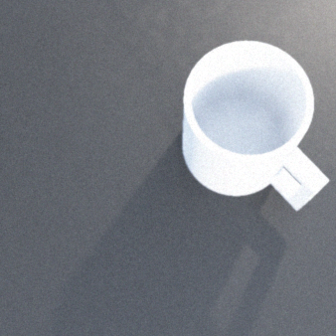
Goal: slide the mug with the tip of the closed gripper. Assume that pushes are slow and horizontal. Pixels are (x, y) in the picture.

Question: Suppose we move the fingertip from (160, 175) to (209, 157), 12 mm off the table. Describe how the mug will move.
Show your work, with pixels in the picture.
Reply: In the picture, it goes mostly right.
The center of mass is at (246, 134). Projected to the push's height, it's at (242, 145).
The push's line passes through the center of mass.
Pushing right, through the center of mass, slides it with almost no turn.
Answer: It slides along with almost no turn.
